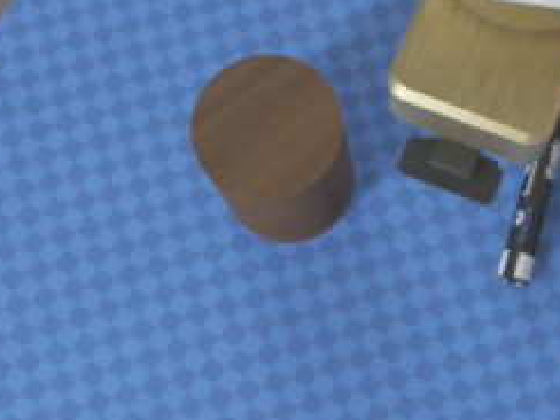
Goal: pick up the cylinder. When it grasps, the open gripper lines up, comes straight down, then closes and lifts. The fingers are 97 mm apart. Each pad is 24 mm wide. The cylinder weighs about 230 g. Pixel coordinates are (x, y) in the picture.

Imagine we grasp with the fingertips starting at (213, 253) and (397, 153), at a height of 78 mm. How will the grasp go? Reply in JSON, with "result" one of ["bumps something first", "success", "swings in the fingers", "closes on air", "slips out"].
{"result": "slips out"}
